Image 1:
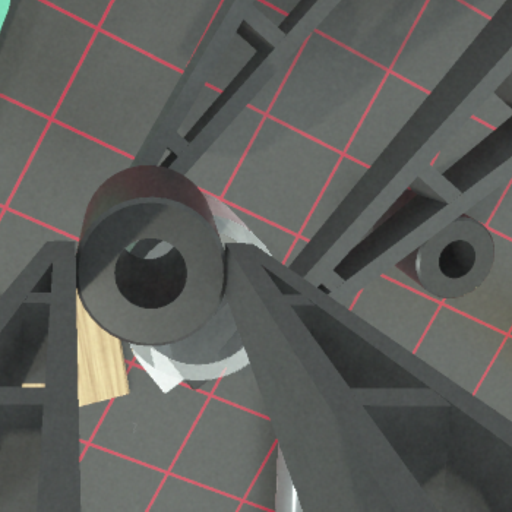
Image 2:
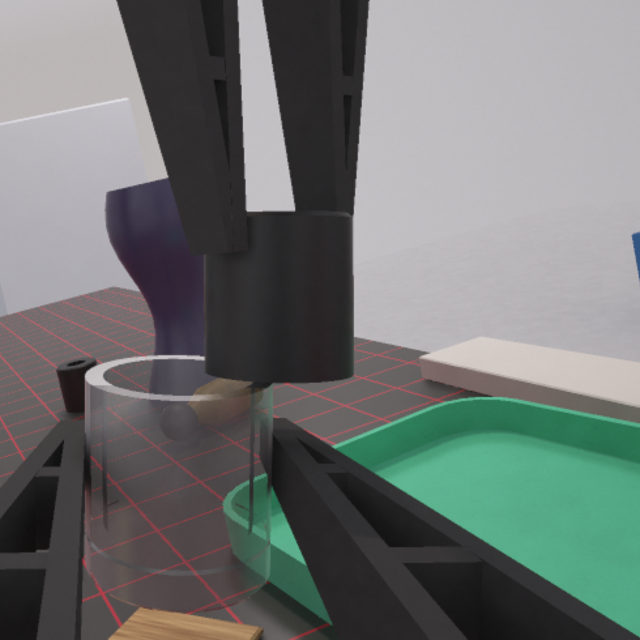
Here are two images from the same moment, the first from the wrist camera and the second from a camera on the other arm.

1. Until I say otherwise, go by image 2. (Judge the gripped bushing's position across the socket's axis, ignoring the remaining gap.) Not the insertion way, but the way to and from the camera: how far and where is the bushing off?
0.7 mm too close to the camera

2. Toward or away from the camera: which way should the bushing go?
Away from the camera

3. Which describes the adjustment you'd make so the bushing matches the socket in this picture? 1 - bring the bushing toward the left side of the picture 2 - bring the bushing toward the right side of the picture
1

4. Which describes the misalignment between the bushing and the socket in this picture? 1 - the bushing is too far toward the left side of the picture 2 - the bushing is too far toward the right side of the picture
2

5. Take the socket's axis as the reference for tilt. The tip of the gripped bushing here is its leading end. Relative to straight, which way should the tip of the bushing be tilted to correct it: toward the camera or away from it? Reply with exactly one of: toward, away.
away

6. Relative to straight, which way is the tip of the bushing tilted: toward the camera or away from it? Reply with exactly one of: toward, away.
toward

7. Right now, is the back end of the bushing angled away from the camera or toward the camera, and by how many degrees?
Away from the camera, 5 degrees
